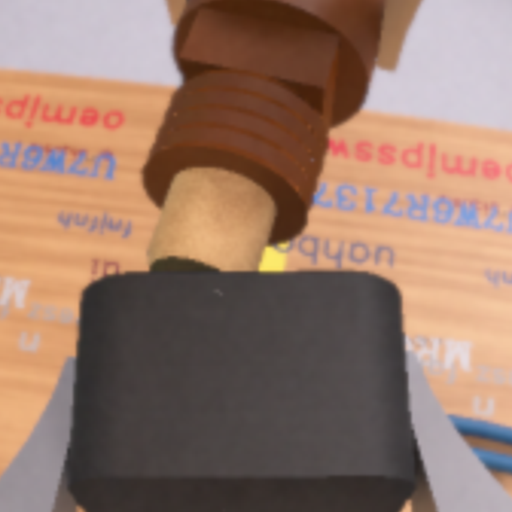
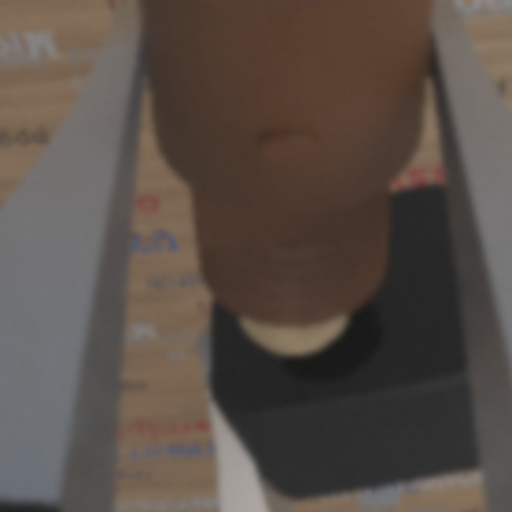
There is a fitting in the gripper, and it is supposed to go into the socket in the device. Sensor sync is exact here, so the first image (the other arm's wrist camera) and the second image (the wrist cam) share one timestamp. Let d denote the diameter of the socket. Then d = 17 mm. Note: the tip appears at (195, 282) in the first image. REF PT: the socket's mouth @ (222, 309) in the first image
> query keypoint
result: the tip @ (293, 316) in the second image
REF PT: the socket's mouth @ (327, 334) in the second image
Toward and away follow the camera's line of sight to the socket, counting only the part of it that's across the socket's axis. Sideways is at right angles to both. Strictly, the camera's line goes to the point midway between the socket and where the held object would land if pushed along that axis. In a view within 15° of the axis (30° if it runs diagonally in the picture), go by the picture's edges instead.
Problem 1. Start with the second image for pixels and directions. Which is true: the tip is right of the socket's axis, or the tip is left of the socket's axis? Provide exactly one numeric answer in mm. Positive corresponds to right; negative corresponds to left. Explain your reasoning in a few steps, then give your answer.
Tip at (293, 316), socket at (327, 334)
Gap along the axis ≈ 4.9 mm
Pushed straight in, it lands at (302, 333)
Its miss has a component of 22.4 px left
Scale that way ≈ 6.49 px/mm
Offset = 22.4 / 6.49 = 3.5 mm
So: -3.5
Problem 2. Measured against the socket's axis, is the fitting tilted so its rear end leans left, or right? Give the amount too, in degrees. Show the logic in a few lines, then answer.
Tip at (293, 316)
50 mm back along its center line: (287, 66)
If it were straight, that would be at (178, 83)
The difference has a component of 105.1 px right
At about 8.13 px/mm, that's 105.1 / 8.13 = 12.9 mm
Its rear end leans asin(12.9 / 50) = 15° that way, so its tip points left
So: Right, 15°
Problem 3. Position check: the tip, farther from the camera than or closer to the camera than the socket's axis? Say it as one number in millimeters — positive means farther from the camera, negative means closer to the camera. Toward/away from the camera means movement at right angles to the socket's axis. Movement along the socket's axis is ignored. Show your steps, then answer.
The second image: tip at (293, 316), socket at (327, 334)
The first image: tip at (195, 282), socket at (222, 309)
Let g be the gap along the axis, d the offset away from the second image's camera, and s the offset to the right in the second image
s ≈ -3.5 mm
In the second image it looks 4.7 mm out along the axis: 0.61 g + 0.79 d + 0.01 s = 4.7
In the first image it looks 3.9 mm out along the axis: 0.91 g - 0.4 d - 0.12 s = 3.9
Solving: g = 4.8 mm, d = 2.3 mm
So: 2.3
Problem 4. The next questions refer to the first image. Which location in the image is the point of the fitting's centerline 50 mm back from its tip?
(280, 34)
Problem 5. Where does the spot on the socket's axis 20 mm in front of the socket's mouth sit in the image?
(223, 190)
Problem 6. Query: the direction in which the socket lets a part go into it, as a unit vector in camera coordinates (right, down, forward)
[0.02, 0.88, -0.47]
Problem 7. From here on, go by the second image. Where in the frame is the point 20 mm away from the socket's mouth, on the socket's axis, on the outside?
(290, 256)
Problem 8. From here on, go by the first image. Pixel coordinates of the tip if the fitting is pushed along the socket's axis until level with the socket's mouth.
(194, 312)
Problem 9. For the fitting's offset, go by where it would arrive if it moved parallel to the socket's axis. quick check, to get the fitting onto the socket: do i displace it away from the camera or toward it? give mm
toward the camera, 1.2 mm
